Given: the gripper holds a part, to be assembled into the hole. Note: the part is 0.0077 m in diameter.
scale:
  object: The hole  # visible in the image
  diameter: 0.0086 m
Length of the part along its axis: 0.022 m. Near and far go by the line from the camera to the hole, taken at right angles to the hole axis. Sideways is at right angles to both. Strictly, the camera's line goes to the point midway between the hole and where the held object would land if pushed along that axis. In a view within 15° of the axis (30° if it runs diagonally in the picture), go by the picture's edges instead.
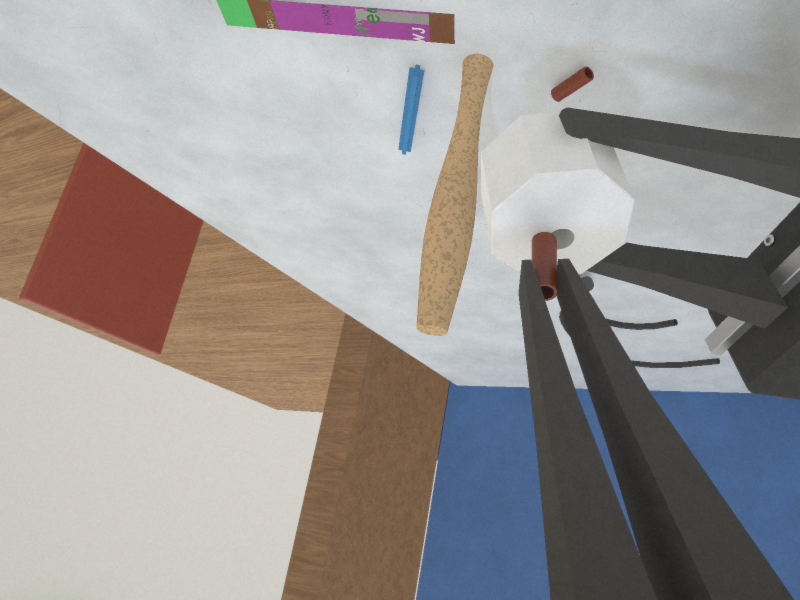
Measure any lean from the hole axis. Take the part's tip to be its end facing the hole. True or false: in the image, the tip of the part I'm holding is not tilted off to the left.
True
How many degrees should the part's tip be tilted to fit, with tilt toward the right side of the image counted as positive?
-9°
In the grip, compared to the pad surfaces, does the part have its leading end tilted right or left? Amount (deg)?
Right, 9 deg
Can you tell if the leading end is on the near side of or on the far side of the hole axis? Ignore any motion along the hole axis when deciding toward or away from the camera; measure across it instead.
Near side
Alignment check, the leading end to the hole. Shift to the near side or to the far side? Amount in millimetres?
Far side, 1.8 mm
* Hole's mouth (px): (560, 239)
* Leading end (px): (544, 241)
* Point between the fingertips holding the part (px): (542, 272)
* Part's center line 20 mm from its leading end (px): (544, 286)
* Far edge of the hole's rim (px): (563, 248)
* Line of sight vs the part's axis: 42 deg
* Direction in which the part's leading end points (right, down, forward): [0.14, -0.73, 0.67]
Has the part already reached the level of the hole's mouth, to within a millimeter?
Yes
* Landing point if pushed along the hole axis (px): (543, 239)
